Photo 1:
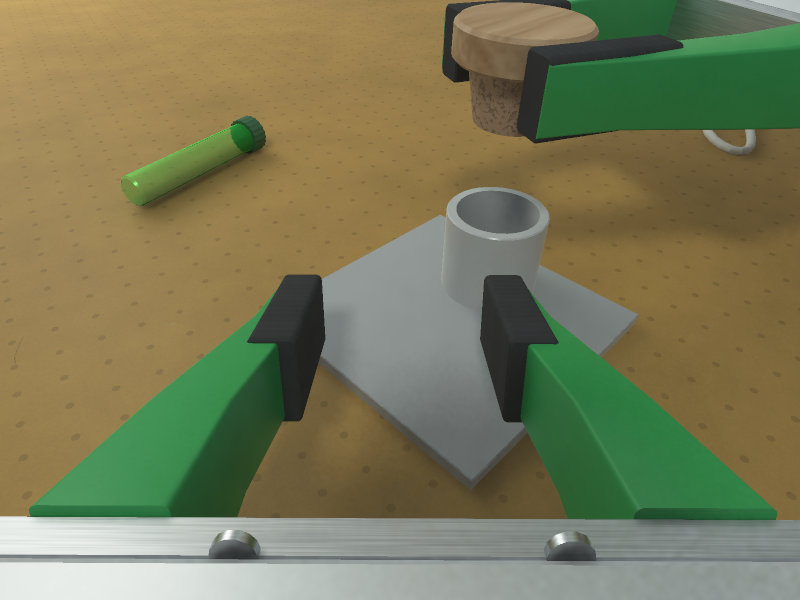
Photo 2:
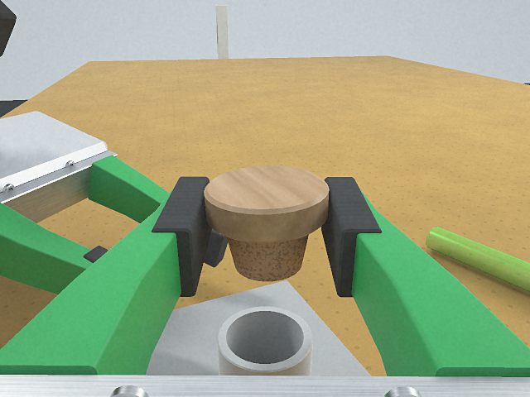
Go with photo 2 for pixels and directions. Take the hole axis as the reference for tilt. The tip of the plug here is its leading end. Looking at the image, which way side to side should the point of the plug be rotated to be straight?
Left

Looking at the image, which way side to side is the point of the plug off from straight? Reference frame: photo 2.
Right

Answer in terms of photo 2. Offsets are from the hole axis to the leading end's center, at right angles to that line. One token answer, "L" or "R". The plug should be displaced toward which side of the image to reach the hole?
L
